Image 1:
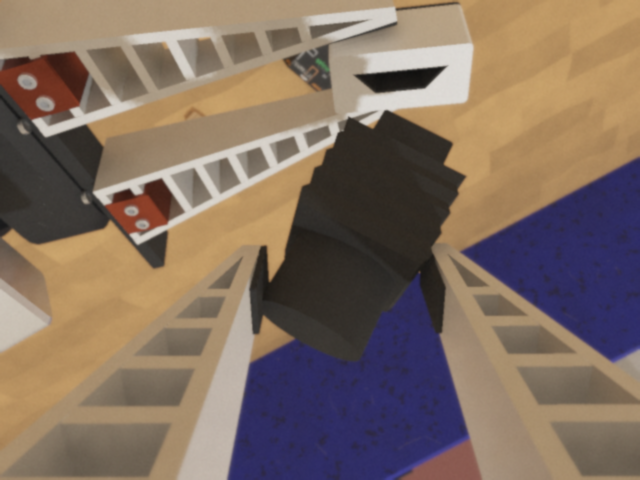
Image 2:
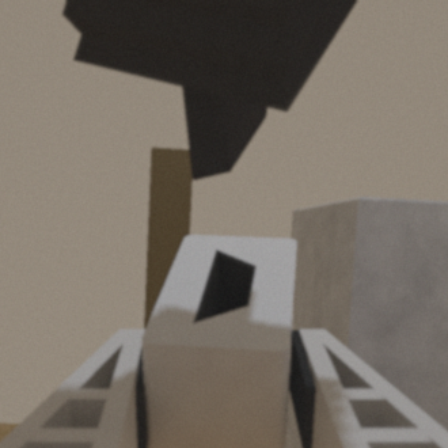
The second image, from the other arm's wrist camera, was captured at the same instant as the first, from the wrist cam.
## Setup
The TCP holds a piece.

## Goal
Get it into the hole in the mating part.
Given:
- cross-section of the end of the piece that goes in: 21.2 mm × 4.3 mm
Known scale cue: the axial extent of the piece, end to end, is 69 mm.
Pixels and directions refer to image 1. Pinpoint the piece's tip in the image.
(417, 130)

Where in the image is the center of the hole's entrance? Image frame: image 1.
(400, 80)

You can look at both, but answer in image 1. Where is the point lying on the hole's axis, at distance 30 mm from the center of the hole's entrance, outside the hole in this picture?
(409, 147)

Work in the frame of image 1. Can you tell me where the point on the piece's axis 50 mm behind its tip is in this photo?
(343, 266)

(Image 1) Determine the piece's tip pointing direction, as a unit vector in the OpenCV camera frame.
[0.44, -0.73, 0.52]

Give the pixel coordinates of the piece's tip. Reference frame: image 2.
(236, 141)

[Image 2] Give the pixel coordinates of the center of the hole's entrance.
(229, 283)

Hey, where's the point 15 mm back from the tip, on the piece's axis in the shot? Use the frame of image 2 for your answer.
(232, 53)

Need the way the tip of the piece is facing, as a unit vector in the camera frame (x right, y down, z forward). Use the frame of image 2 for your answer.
[0.07, 0.59, 0.80]

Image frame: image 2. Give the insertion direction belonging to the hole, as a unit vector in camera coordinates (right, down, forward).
[0.01, 0.88, 0.47]

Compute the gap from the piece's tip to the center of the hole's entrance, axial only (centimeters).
2.3 cm

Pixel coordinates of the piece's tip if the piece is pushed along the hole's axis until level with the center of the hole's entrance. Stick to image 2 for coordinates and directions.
(235, 277)

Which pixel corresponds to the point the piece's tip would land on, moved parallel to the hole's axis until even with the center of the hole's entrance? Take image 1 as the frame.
(409, 81)

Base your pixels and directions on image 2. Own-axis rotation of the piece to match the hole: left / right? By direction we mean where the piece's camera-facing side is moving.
right

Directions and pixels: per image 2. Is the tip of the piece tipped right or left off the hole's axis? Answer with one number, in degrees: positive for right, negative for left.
3

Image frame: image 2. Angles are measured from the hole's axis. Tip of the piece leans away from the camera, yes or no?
Yes

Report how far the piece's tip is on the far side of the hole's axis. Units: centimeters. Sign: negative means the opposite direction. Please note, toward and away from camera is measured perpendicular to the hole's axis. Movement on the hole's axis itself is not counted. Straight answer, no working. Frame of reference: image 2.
0.3

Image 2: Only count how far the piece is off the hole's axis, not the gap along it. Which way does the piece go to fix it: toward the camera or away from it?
Toward the camera, 3 mm.
